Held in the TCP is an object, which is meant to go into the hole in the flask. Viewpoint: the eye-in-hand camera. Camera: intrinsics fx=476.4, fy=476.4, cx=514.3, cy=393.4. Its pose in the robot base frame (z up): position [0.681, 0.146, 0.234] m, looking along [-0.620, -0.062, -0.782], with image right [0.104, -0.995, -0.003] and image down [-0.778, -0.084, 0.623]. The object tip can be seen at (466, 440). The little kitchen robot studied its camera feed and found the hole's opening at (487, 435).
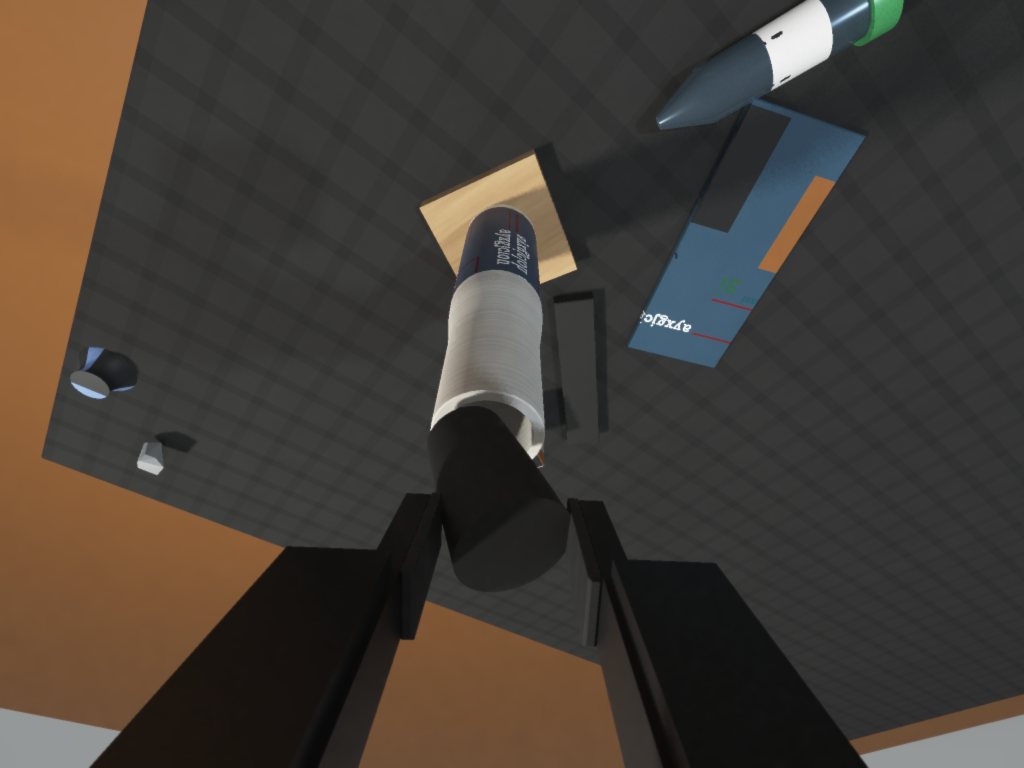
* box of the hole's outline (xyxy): [442, 400, 533, 467]
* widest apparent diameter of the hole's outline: 91 px
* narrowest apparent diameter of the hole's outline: 66 px
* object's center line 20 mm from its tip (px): (490, 493)
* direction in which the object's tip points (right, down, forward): [-0.34, -0.49, 0.81]
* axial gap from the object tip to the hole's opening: 3.7 mm
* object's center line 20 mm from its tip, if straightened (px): (459, 505)
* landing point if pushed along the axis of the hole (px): (468, 430)
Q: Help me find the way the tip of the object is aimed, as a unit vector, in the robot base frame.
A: [-0.15, 0.32, -0.93]
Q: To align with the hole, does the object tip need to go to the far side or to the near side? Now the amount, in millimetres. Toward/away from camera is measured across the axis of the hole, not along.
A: far side, 1.4 mm
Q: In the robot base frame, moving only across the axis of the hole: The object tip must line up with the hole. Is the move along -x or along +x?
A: -x
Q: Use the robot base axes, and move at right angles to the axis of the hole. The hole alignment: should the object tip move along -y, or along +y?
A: -y
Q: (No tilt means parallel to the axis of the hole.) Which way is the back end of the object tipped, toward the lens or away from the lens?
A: Toward the lens
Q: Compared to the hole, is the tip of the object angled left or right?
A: Left.
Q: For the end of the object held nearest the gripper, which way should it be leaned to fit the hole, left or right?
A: left
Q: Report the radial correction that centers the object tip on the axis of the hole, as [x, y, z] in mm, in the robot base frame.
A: [-1.5, -5.1, 0.0]
